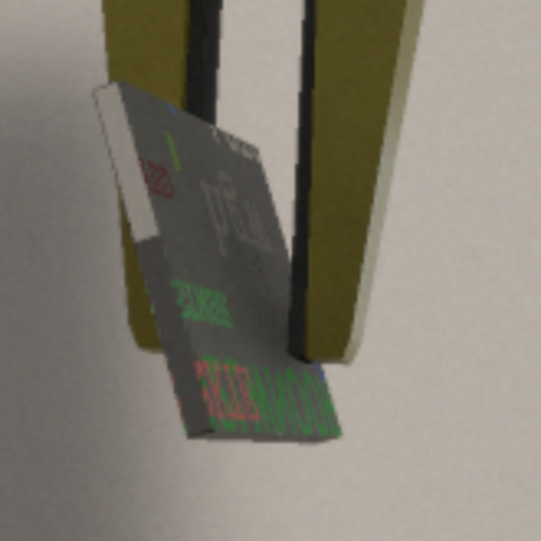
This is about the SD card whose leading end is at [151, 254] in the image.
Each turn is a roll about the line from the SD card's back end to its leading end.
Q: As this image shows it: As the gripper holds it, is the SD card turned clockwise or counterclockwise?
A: Counterclockwise
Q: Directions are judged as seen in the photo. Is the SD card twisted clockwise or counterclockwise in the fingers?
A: Counterclockwise
